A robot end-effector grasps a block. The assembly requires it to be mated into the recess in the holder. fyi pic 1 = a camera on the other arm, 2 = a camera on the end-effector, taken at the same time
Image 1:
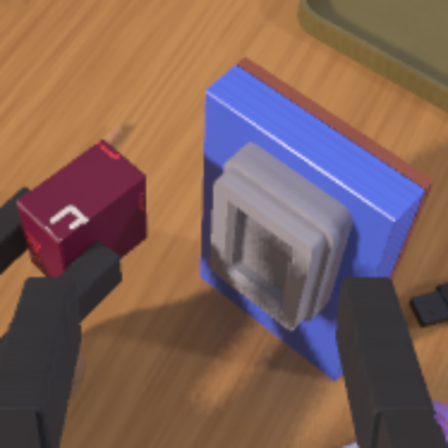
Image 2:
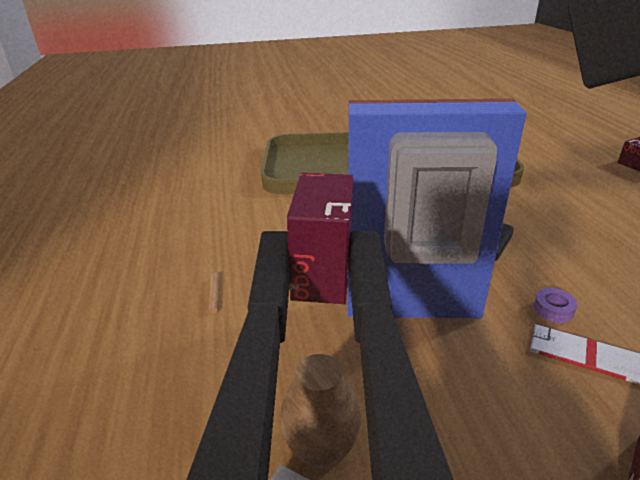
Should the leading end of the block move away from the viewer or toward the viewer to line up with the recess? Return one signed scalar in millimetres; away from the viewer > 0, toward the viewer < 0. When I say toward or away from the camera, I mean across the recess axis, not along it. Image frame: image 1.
-13
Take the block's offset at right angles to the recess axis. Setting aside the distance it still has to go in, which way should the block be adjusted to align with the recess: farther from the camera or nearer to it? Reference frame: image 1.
Nearer
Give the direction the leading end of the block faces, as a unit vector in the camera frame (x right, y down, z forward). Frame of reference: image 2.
[0.10, -0.53, 0.84]
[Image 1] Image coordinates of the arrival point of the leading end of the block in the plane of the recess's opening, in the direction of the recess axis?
x=149, y=170
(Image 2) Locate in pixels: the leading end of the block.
x=326, y=212
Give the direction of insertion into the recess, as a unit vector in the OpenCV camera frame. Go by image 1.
[0.66, -0.64, 0.39]
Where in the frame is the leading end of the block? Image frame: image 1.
x=127, y=189
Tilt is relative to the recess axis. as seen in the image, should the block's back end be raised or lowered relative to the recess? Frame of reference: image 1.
it should be lowered.
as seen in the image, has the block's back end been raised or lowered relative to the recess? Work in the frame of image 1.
it's been raised.
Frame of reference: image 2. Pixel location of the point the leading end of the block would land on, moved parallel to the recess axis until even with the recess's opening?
x=327, y=200
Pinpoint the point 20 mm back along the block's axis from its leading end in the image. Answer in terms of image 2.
x=321, y=241
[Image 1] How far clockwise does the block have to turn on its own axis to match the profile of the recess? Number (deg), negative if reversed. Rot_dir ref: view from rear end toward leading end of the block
-1
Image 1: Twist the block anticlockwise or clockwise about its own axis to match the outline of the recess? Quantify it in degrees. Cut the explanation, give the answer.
1 deg anticlockwise
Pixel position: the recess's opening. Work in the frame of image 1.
x=255, y=260
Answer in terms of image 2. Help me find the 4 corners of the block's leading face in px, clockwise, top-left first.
x=303, y=173, x=351, y=175, x=348, y=249, x=304, y=246
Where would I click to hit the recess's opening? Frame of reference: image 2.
x=440, y=212
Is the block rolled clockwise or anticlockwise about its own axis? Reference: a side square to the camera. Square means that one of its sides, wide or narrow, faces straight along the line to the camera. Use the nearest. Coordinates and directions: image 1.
Anticlockwise
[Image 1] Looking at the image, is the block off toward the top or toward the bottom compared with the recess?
It's off toward the top of the image.
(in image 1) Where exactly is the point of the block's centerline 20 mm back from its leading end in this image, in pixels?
x=78, y=226
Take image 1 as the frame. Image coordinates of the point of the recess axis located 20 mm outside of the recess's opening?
x=212, y=303
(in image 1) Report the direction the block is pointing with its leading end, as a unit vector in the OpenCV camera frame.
[0.70, -0.60, 0.38]
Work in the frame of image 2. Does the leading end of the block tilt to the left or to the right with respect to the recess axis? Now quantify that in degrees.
3 deg right
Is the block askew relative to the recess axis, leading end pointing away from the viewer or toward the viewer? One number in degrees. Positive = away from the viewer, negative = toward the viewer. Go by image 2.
1
